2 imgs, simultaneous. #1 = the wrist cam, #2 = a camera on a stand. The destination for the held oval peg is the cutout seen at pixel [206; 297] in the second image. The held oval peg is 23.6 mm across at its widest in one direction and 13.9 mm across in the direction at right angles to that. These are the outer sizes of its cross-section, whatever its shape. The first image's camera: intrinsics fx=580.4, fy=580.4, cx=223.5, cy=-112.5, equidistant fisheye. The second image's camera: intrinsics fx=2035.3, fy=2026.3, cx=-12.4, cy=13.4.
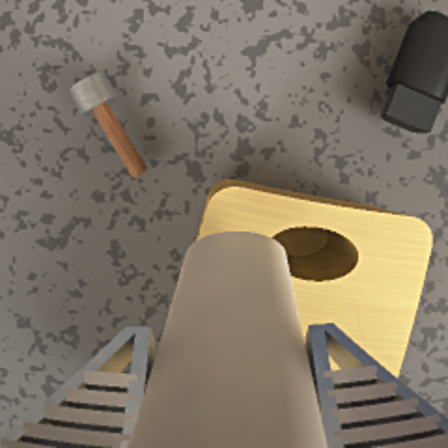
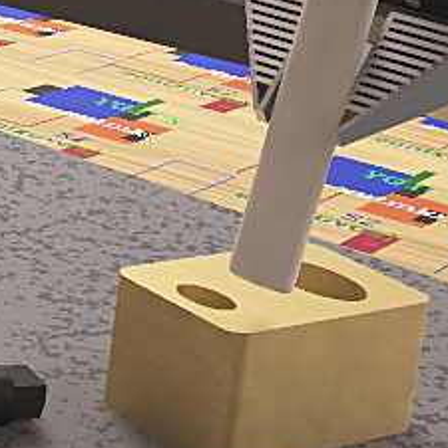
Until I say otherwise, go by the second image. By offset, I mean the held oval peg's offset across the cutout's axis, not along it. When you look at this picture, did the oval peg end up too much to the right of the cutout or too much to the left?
right
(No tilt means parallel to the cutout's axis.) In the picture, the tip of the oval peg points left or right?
left
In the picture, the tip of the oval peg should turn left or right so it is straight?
right
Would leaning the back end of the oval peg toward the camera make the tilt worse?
No
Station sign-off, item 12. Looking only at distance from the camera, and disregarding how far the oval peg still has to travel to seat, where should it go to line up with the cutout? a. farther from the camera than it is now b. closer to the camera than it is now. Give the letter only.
a
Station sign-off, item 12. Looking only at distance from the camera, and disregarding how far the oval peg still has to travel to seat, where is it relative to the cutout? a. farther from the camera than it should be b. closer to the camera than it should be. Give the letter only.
b
